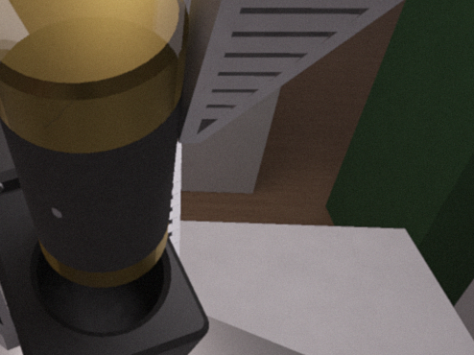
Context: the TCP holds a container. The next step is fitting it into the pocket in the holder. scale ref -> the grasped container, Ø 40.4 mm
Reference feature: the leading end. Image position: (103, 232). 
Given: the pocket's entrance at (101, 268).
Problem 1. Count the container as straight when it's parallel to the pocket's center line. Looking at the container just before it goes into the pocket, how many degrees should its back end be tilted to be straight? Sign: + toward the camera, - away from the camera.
+3°
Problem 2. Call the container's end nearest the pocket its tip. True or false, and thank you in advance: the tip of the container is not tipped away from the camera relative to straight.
True
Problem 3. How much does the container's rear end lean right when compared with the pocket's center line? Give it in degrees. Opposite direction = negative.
-8
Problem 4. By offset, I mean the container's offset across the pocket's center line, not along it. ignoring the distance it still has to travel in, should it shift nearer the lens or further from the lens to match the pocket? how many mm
nearer the lens, 9 mm
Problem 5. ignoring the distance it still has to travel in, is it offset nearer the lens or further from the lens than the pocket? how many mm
further from the lens, 9 mm
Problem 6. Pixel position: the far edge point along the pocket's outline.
(110, 213)
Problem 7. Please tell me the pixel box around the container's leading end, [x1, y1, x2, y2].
[47, 186, 160, 284]
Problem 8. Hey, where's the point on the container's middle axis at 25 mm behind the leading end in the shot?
(98, 185)
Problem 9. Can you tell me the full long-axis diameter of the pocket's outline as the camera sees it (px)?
129
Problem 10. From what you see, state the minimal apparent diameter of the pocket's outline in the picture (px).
117
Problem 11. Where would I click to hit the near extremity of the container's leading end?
(94, 283)
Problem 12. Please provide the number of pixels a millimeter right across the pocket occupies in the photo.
3.1
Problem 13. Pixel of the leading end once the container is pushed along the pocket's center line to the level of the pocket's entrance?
(101, 244)
